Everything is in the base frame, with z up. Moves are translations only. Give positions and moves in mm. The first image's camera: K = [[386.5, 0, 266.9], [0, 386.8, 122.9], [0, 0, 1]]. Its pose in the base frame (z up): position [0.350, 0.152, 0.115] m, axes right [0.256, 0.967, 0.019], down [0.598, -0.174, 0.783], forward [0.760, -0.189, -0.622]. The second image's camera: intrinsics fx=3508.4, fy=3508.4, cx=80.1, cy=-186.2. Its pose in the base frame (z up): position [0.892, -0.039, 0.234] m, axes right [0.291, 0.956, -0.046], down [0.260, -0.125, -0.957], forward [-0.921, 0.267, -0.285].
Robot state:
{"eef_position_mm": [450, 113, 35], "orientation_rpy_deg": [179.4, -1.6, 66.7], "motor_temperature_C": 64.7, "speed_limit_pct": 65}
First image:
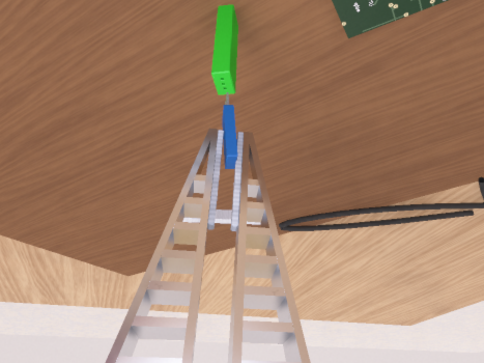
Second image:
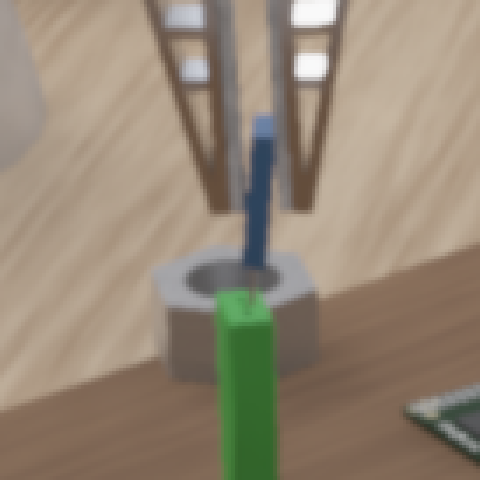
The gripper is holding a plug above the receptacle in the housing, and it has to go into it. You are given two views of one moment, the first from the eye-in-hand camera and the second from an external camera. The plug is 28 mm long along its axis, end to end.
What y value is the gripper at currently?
113

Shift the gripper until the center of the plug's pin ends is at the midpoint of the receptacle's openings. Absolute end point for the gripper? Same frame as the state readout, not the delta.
[446, 113, 32]
